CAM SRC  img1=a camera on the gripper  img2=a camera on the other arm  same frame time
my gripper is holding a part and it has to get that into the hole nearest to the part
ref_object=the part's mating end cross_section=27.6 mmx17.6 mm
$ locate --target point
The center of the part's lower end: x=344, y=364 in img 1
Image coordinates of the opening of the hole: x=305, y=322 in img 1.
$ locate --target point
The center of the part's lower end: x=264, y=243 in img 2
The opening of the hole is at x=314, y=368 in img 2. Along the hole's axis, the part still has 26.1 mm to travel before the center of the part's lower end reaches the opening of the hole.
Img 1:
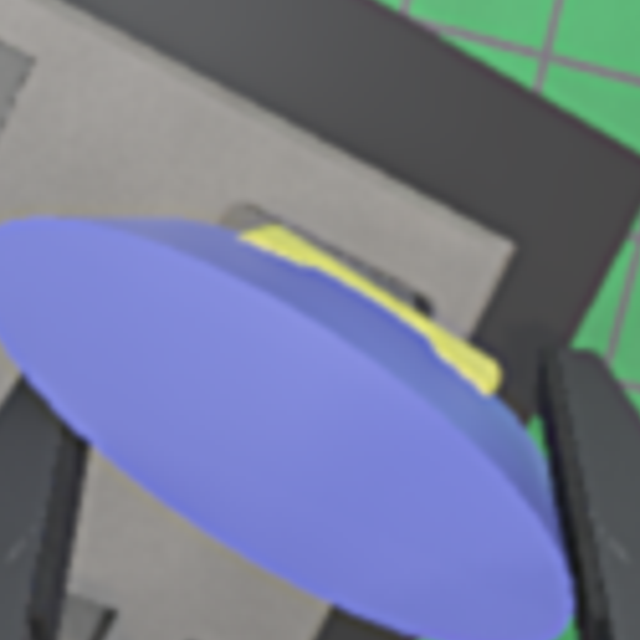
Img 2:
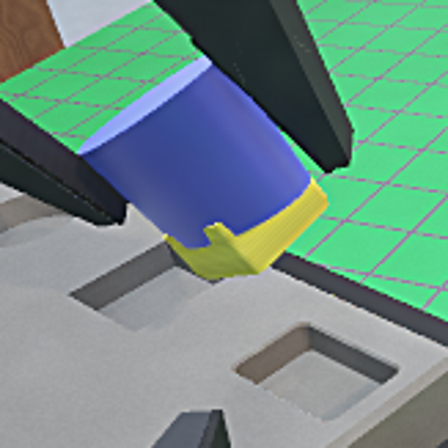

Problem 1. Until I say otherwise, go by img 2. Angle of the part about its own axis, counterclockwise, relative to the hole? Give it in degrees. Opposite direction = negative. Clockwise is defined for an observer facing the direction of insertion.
-2.6
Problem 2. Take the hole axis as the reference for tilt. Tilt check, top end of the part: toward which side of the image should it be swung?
Right
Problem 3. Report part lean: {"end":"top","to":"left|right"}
{"end":"top","to":"left"}
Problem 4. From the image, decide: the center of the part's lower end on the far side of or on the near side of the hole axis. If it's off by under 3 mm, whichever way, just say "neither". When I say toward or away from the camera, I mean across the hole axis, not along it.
neither
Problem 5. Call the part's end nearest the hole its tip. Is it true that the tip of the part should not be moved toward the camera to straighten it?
Yes
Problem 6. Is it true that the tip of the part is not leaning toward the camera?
No
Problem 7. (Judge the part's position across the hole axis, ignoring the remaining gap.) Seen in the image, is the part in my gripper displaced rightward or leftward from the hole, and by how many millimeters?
Leftward, 2 mm
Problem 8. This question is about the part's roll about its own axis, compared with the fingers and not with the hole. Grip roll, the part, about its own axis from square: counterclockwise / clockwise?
Clockwise
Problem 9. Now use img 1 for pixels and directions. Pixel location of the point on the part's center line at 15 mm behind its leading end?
x=304, y=398
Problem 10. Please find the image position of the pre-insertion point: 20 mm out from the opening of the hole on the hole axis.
x=350, y=352
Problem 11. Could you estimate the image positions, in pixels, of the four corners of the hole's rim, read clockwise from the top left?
x=234, y=200, x=438, y=305, x=371, y=436, x=166, y=340
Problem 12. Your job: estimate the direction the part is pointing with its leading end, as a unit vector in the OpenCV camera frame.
[0.25, -0.24, 0.94]
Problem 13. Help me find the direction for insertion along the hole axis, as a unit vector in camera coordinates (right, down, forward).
[-0.24, -0.22, 0.94]
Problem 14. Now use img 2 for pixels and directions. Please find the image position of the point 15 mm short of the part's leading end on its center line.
x=201, y=170
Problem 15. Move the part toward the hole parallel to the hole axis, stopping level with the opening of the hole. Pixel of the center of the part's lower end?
x=302, y=367
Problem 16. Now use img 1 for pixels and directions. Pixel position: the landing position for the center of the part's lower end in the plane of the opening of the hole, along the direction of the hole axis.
x=286, y=323
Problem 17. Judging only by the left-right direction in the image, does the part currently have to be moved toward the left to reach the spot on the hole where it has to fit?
No
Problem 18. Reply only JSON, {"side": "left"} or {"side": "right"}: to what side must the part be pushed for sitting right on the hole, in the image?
{"side": "right"}
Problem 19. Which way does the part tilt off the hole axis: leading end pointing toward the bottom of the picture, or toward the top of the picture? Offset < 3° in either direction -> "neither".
neither
